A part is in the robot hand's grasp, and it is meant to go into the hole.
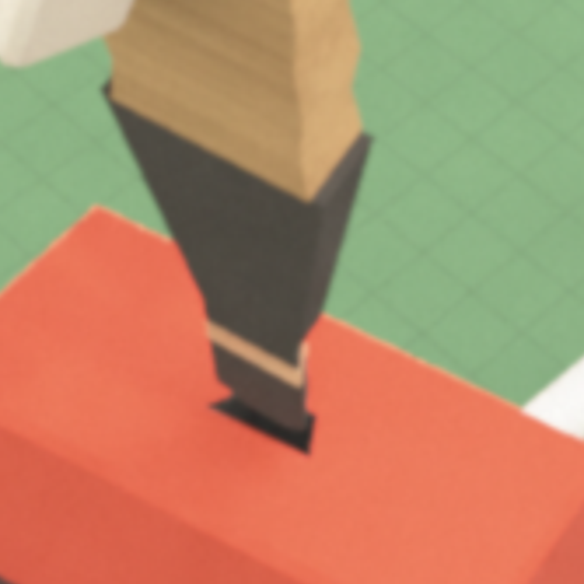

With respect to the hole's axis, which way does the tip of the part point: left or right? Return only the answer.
right

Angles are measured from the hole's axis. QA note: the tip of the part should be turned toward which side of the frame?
Left

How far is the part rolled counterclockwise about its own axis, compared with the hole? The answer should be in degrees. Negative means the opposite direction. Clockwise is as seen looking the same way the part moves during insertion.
1

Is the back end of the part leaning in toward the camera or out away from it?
toward
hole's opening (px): [272, 415]
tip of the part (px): [273, 410]
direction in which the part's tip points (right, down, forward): [-0.08, 0.52, 0.85]
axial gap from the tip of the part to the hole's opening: 0 mm
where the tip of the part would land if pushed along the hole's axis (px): [273, 415]
